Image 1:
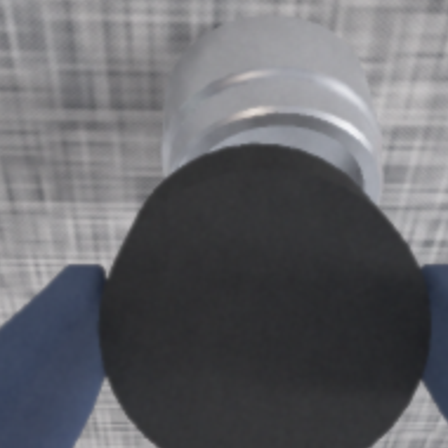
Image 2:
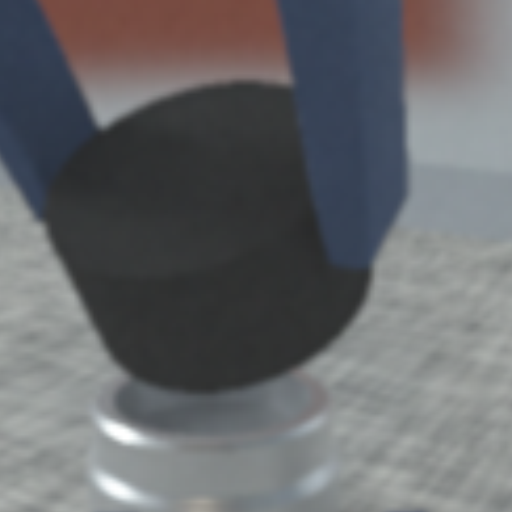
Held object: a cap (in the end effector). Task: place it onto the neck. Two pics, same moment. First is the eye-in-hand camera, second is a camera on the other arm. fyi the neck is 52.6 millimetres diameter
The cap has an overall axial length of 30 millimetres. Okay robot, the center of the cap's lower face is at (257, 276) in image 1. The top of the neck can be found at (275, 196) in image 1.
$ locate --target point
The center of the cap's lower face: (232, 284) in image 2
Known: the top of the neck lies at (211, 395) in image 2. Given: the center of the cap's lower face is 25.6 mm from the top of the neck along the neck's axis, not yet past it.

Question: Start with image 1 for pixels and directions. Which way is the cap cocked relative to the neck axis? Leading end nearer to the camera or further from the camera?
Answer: Further
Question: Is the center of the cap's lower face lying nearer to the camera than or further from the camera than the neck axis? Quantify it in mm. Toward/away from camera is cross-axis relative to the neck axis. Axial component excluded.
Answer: Nearer, 0.6 mm
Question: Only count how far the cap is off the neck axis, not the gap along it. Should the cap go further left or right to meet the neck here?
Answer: right
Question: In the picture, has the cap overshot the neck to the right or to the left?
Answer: It has overshot to the left.
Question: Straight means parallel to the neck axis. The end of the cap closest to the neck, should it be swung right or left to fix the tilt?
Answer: It should be swung right.
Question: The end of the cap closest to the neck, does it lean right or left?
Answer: It leans left.
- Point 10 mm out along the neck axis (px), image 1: (278, 225)
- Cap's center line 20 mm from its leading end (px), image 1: (261, 310)
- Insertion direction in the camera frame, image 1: [-0.02, -0.65, 0.76]
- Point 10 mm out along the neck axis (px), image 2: (211, 351)
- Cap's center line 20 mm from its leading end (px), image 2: (205, 210)
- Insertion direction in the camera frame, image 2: [0.02, 0.93, 0.37]
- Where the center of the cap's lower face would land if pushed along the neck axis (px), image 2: (234, 400)
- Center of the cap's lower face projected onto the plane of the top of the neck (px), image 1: (252, 196)
